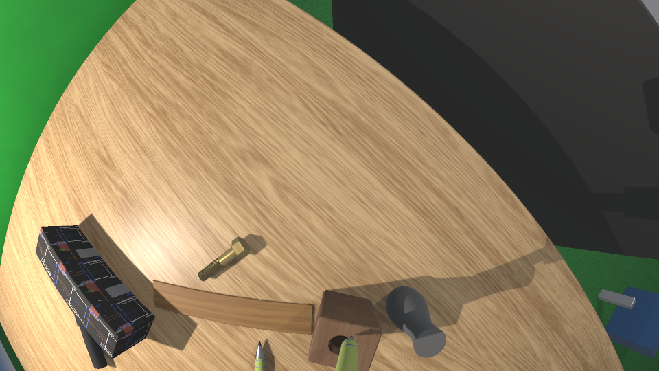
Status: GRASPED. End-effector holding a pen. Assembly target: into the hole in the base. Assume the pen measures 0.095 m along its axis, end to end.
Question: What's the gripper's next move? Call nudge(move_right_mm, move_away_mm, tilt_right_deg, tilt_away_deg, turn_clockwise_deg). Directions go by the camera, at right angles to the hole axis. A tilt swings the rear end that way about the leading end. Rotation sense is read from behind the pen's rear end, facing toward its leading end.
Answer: nudge(-7.6, 7.8, 5, 8, 0)
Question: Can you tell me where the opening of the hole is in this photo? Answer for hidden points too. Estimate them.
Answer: (340, 345)
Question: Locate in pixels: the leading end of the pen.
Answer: (351, 336)
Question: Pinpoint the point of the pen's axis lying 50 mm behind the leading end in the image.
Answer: (346, 368)
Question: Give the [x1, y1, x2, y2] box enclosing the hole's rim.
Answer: [329, 335, 351, 354]
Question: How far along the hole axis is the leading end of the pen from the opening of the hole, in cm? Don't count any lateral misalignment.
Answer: 0.18 cm
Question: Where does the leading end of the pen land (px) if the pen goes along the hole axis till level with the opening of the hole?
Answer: (351, 335)
